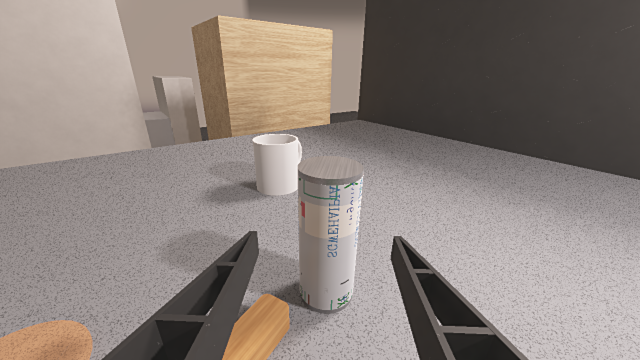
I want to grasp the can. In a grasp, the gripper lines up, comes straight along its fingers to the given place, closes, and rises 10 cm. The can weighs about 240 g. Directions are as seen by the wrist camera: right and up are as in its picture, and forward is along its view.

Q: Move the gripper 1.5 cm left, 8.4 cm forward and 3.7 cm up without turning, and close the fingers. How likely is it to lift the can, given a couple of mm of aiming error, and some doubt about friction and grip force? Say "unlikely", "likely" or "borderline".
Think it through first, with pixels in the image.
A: Open fingertips: (264, 172) and (343, 174)
Their height above the table: 12.7 cm
Way in: a finger hits the can at (345, 194).
Answer: unlikely
